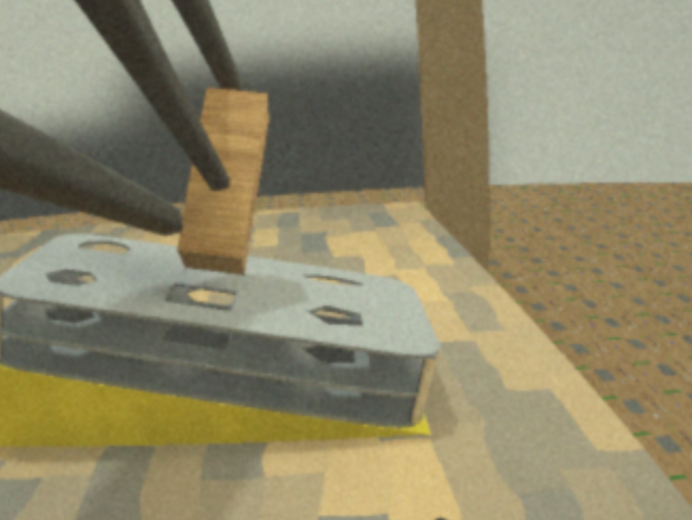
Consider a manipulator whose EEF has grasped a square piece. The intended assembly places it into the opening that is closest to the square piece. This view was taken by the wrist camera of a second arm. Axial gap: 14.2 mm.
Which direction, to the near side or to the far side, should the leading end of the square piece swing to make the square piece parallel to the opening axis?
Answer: far side

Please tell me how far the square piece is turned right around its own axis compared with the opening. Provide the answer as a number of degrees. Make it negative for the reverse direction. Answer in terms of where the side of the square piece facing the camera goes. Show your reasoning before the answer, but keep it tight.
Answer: Across its leading end, its midline runs from (181, 259) to (243, 267)
Matched to the opening, that would run from (180, 259) to (243, 267)
So it's rolled about 2° left
Answer: -2

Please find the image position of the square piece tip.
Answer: (212, 263)

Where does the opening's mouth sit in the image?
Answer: (201, 295)

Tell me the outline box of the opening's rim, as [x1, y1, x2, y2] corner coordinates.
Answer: [164, 282, 236, 310]

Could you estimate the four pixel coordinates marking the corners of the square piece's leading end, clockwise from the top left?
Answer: (176, 250), (242, 258), (244, 275), (184, 268)

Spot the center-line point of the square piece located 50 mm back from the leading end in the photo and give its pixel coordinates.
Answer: (230, 151)

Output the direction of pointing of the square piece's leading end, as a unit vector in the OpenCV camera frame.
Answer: [-0.14, 0.97, -0.17]

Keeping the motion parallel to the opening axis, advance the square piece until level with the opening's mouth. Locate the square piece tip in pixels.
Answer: (208, 296)
